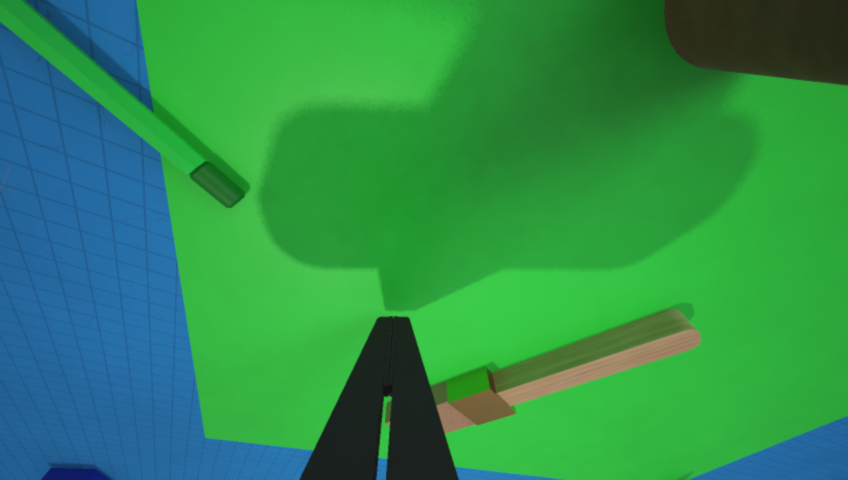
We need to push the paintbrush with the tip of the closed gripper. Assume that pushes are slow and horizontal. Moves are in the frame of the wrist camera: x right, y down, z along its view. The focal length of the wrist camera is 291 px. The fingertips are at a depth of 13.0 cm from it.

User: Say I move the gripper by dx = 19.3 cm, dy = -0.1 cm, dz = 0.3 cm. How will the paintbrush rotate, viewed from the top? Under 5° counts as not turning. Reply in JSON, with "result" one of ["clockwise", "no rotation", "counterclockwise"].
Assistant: {"result": "no rotation"}
